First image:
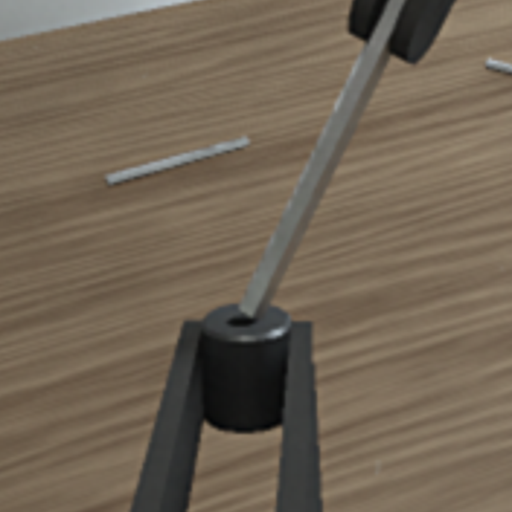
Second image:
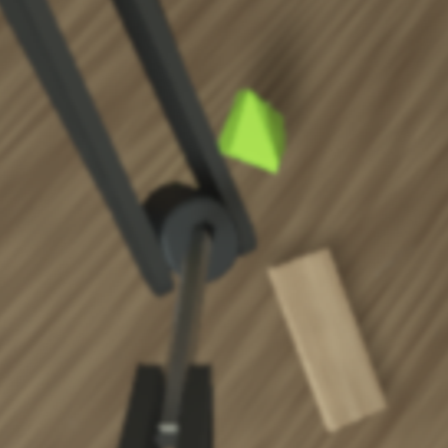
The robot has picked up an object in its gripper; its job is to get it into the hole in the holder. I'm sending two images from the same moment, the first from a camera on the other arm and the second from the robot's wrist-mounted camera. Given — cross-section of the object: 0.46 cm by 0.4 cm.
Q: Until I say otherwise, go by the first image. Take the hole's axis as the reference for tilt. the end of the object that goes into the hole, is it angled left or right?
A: left

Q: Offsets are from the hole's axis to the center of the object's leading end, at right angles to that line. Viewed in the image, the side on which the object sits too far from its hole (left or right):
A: Right

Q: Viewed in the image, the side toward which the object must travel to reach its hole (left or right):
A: Left

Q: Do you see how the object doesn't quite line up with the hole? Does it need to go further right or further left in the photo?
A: It needs to go further left.
